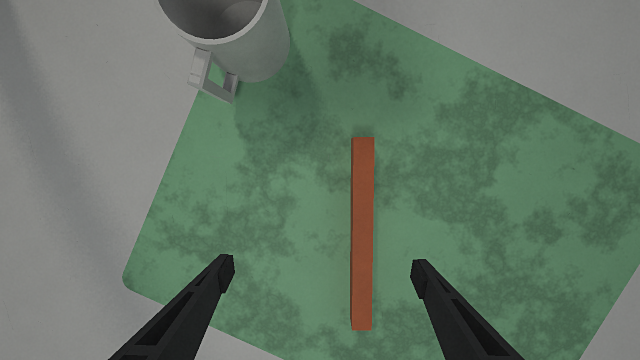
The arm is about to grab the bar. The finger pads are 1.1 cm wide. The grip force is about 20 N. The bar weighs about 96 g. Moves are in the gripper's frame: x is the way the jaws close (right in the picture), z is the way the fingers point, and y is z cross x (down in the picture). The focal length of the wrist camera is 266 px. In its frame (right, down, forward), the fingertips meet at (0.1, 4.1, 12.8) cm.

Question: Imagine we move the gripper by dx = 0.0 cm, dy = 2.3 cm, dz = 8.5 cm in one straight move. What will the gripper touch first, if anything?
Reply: Nothing

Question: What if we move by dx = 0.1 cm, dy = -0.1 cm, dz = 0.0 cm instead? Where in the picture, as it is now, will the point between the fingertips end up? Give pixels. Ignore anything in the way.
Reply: (323, 263)

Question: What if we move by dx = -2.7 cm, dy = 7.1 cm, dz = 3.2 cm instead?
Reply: (282, 319)

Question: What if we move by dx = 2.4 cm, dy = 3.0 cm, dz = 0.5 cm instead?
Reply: (365, 305)

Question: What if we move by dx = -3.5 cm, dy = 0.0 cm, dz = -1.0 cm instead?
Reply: (244, 278)

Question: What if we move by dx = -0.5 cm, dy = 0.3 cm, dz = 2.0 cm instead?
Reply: (312, 246)

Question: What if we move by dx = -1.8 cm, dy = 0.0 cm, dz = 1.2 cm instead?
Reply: (287, 249)

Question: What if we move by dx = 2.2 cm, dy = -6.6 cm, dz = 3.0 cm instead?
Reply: (369, 119)
